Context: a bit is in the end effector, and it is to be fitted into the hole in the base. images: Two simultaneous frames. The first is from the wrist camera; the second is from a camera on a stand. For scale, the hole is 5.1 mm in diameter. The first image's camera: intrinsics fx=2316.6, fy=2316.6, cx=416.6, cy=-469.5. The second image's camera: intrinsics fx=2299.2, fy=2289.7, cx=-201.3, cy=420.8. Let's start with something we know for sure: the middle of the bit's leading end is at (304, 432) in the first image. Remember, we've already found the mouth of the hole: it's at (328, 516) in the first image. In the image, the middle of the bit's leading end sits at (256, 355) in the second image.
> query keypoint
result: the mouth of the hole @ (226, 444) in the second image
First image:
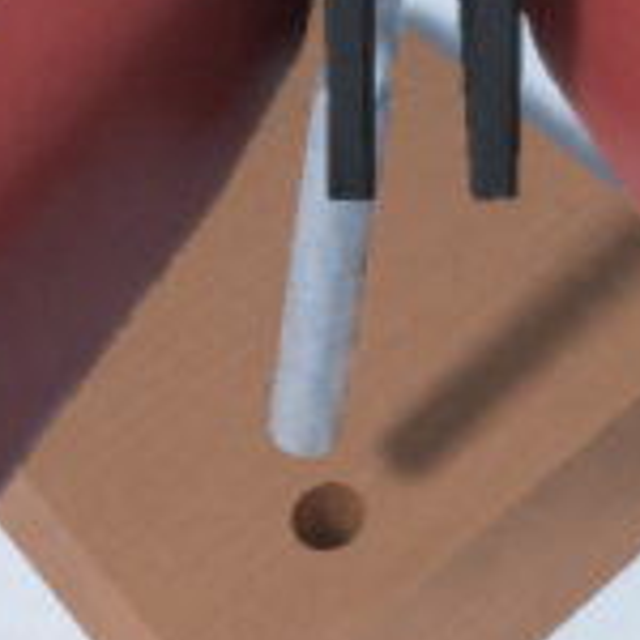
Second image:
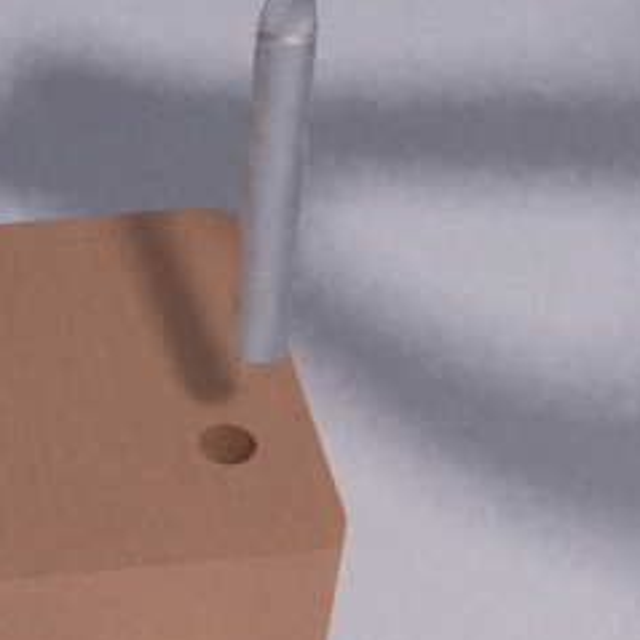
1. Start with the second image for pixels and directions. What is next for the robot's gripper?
Swing the bit's top 16° toward the viewer, pivoting on its lower end. Move the bit 1.6 mm to the left and 0.6 mm away from the viewer. Then push it straight in.
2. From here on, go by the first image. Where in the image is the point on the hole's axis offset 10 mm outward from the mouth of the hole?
(307, 423)
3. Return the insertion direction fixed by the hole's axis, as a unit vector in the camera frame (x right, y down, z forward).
[0.12, 0.83, 0.54]
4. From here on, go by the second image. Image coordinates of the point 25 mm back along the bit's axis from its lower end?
(283, 72)
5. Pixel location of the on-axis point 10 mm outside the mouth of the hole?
(236, 360)
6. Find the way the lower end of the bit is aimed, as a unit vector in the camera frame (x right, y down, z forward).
[0.01, 0.88, 0.47]
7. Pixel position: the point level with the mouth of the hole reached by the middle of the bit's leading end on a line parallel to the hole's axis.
(244, 451)
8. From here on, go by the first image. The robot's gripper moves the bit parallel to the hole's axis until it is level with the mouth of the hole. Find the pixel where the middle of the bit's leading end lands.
(328, 538)
